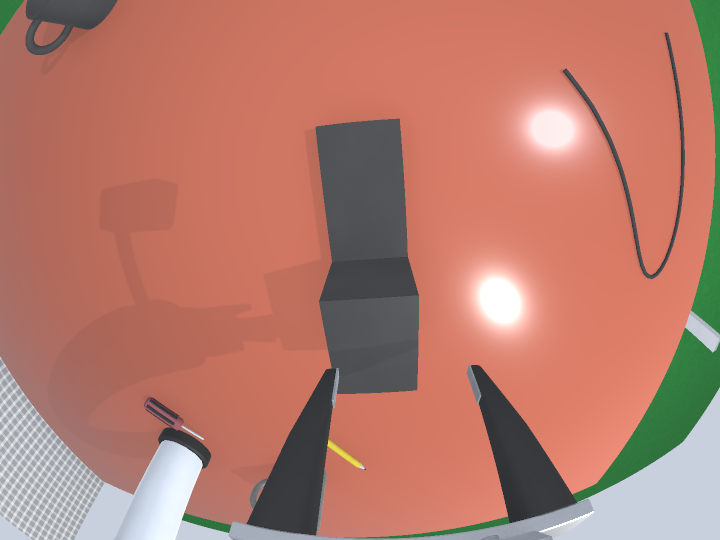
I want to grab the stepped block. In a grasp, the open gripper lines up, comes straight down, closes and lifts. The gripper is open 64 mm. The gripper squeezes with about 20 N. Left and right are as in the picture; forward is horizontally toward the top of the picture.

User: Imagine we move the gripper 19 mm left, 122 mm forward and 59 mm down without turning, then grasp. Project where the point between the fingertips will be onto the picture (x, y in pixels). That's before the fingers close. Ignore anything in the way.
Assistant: (369, 108)

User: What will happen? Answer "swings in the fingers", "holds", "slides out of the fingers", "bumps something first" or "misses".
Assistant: misses

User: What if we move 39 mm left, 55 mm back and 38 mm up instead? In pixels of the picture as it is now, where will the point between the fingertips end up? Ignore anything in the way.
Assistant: (323, 487)

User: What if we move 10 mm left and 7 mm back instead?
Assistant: (383, 382)

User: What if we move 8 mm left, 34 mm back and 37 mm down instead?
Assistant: (384, 370)

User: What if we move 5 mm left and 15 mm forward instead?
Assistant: (396, 348)
